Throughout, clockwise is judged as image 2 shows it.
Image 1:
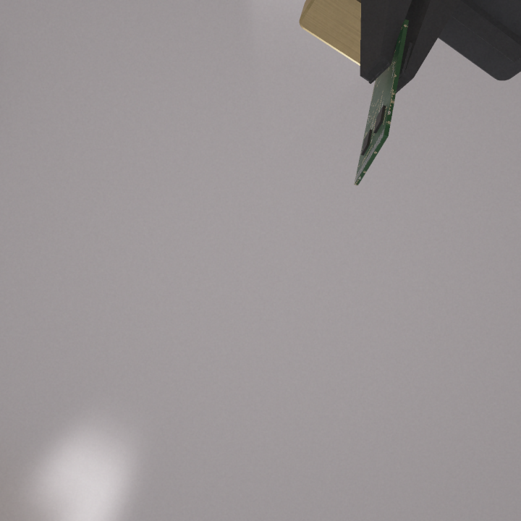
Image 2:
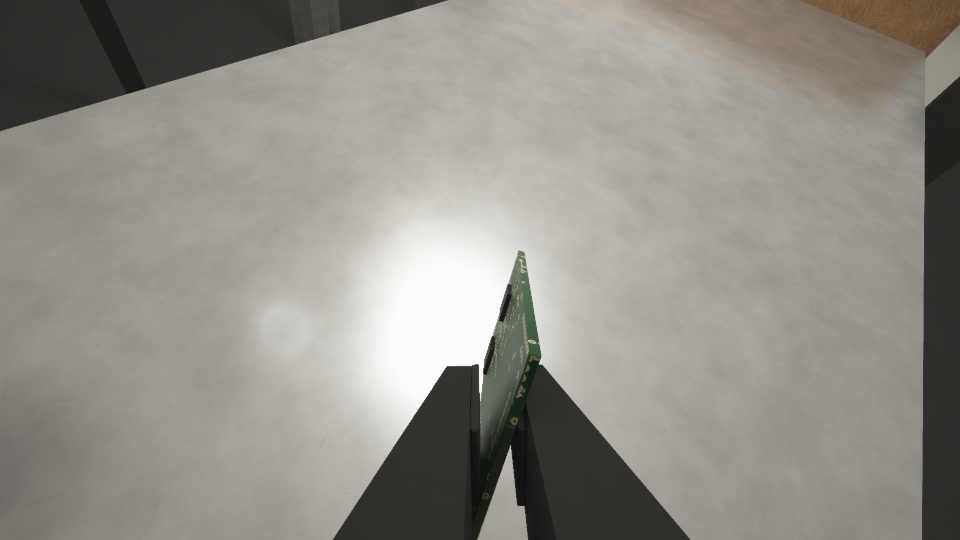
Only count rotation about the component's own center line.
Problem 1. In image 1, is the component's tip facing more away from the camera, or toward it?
toward

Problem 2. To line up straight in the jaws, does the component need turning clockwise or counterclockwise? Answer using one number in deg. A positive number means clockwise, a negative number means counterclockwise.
-16

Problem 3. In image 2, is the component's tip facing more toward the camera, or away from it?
away
